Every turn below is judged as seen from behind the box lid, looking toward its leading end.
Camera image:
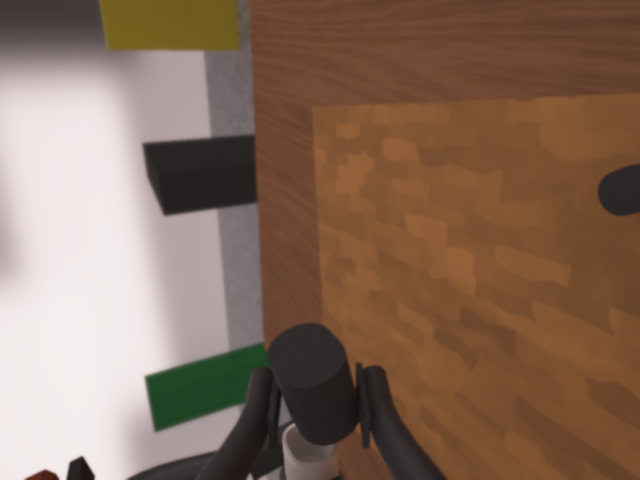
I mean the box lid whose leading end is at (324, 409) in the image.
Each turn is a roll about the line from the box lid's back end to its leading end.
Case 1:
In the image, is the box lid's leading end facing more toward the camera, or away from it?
Away

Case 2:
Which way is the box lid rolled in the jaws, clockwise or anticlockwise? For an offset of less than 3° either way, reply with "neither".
Anticlockwise
